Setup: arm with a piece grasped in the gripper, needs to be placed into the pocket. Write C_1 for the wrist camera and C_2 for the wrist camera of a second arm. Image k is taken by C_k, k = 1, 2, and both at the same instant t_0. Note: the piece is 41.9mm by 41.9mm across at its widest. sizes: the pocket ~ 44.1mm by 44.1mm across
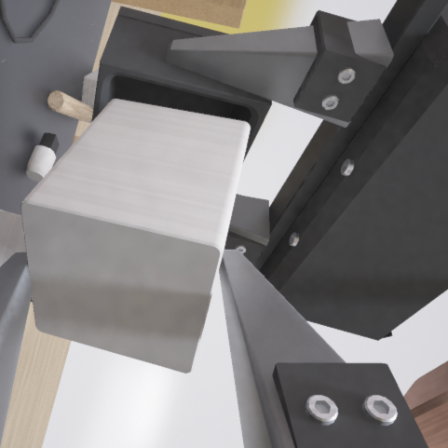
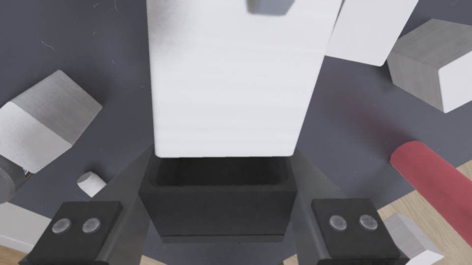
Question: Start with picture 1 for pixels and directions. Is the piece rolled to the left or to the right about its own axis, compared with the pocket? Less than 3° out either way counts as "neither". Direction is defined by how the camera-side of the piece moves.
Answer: left
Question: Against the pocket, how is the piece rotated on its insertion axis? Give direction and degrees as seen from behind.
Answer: Anticlockwise 9°
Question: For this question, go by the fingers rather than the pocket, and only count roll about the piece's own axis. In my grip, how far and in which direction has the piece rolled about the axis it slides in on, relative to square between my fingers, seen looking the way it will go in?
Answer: 6° clockwise
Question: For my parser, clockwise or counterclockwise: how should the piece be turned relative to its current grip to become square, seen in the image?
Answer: counterclockwise
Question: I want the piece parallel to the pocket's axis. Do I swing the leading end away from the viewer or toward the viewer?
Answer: toward
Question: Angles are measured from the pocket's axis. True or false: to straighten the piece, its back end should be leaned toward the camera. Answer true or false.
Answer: false
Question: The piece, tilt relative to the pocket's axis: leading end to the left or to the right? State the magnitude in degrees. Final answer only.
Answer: 9° right
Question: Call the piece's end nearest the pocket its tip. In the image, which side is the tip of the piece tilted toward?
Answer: Right
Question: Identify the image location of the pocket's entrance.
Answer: (165, 152)
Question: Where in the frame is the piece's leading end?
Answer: (170, 172)
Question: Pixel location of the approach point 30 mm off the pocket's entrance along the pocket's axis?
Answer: (155, 217)
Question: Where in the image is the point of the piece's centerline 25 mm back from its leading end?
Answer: (150, 216)
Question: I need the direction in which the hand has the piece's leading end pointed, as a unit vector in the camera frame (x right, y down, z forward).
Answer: [0.29, -0.61, 0.74]
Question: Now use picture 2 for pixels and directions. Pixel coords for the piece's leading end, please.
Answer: (219, 122)
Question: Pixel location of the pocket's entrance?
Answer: (220, 136)
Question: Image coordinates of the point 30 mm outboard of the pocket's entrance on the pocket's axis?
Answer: (215, 67)
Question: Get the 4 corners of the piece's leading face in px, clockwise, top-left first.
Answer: (164, 96), (258, 100), (294, 156), (154, 158)
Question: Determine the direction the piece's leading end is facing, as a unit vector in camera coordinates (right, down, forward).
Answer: [-0.12, 0.85, 0.51]
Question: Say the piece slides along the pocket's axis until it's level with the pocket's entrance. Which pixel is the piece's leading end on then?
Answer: (221, 140)
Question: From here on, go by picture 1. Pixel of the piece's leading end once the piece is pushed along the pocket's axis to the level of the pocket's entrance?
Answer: (172, 153)
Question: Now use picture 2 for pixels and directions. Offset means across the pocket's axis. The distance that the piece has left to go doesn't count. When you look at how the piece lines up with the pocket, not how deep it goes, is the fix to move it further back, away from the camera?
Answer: Yes
